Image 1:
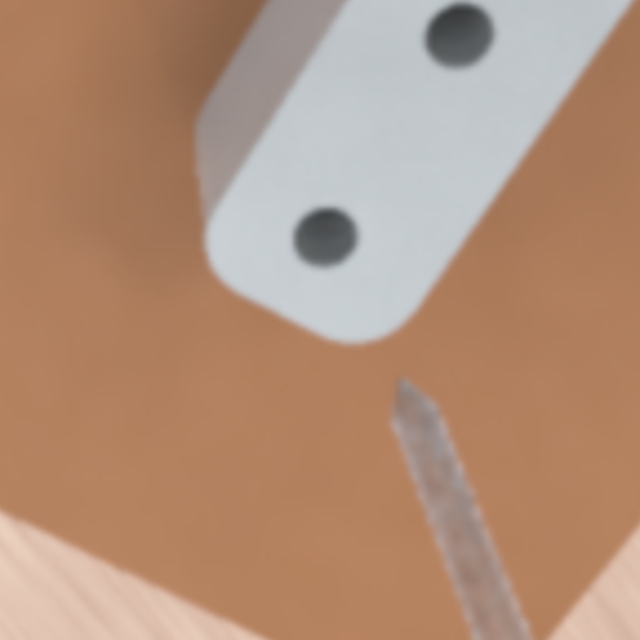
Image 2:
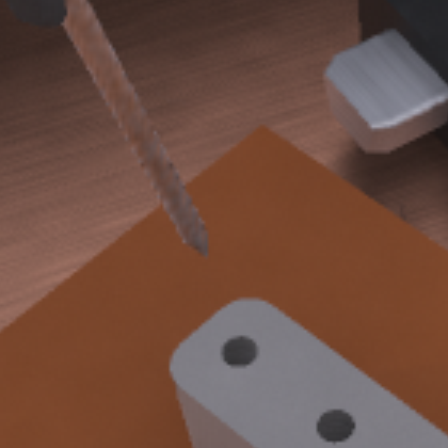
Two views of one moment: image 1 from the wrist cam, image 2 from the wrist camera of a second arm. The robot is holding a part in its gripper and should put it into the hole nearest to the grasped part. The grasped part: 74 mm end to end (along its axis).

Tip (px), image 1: (400, 380)
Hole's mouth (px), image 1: (325, 237)
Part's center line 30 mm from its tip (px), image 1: (494, 618)
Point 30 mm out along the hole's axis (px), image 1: (358, 383)
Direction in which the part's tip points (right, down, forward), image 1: [-0.02, -0.62, 0.79]
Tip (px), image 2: (205, 255)
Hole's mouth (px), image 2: (239, 351)
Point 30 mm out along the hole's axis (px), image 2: (214, 230)
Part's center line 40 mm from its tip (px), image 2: (99, 58)
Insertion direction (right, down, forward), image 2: [-0.02, 0.55, 0.84]
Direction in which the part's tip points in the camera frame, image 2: [0.13, 0.48, 0.87]
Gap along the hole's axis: 28.6 mm
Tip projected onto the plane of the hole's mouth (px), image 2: (231, 369)
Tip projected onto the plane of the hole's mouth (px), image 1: (364, 241)

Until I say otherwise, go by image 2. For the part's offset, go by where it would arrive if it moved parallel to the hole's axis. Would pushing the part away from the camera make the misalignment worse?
No

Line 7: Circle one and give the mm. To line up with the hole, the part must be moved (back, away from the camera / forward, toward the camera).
Back, away from the camera, 2.8 mm

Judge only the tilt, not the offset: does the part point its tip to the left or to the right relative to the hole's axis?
Right

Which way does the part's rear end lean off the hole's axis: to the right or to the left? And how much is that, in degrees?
Left, 9 degrees

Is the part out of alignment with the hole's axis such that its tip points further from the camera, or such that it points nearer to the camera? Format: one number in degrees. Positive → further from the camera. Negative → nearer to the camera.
2

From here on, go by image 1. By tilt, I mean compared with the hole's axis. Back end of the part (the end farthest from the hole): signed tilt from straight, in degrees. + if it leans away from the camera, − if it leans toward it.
9°

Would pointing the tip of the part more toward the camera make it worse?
Yes
